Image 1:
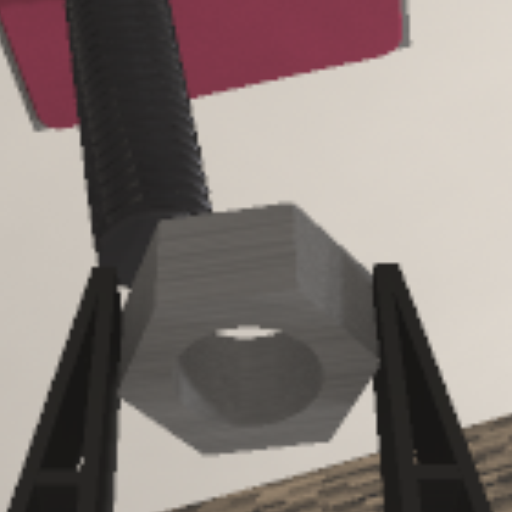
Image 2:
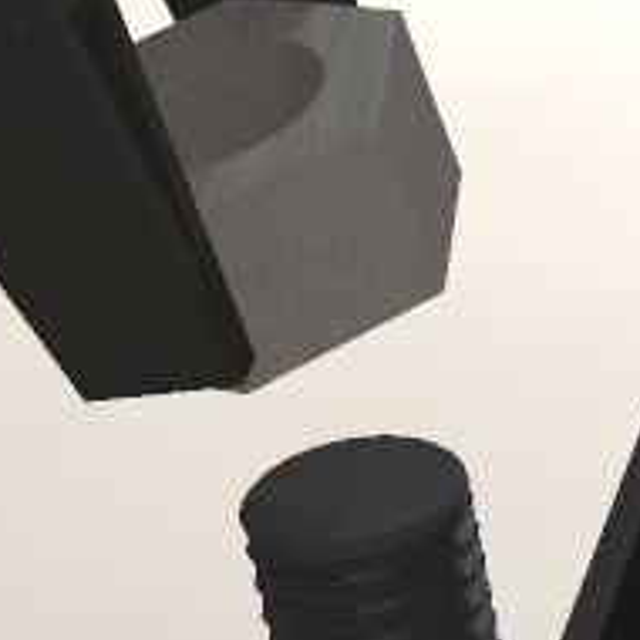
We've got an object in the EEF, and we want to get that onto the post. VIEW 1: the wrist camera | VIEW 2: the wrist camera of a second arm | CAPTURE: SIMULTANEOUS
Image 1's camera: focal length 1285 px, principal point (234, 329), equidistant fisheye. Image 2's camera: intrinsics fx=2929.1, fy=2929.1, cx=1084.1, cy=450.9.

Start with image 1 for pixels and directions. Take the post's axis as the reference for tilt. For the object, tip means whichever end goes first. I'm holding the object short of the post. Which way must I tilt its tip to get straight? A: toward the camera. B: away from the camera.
A
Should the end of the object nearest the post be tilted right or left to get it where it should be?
left
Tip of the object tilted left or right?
Right
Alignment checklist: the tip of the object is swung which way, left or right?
right
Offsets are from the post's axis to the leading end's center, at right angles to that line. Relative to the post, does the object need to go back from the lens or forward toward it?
Back from the lens, 5.3 mm.
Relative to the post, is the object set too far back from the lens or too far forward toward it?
Too far forward toward the lens, 5.3 mm.
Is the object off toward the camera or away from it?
toward
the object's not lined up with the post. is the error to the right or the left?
to the right
